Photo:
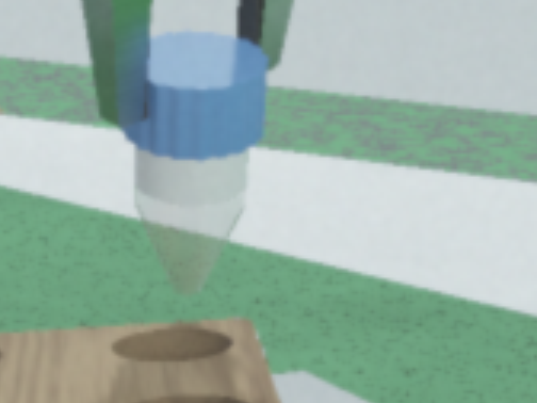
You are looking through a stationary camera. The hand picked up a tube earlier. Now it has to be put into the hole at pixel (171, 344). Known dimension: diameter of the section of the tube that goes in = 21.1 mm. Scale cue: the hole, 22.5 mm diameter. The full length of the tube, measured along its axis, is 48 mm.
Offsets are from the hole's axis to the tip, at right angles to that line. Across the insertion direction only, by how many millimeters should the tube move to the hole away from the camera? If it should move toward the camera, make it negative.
-21 mm
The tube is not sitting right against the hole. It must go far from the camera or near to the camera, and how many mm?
Near to the camera, by 21 mm.
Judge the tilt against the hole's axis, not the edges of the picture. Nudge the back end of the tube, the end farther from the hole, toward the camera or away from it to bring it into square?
Away from it
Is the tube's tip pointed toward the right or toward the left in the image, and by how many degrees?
Toward the left, 4°
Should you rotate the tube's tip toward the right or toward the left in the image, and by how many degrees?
Toward the right, 4°
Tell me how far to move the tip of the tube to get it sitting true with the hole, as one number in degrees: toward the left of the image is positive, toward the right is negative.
-4°
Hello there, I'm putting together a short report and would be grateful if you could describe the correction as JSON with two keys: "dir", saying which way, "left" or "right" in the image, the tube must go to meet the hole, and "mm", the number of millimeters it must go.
{"dir": "left", "mm": 3}
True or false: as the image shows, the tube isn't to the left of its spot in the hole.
True
